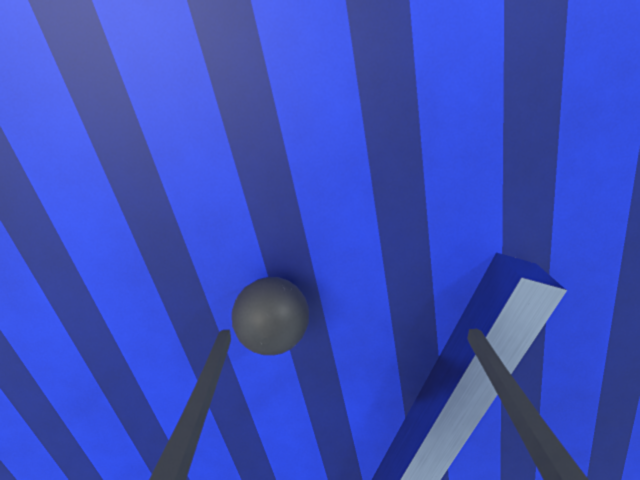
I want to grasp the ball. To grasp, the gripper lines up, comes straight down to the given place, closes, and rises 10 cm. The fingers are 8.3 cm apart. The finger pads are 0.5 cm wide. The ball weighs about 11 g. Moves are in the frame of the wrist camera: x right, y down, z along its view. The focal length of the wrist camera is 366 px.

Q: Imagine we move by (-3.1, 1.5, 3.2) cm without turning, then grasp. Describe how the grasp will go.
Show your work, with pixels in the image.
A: Open fingertips: (178, 349) and (368, 348)
Their height above the table: 2.0 cm
Way in: clear.
The fingers overlap it by 0.7 cm from their tips.
They only catch its edge, so the first finger pushes it aside.
Answer: A finger catches its edge, and pushes it aside.
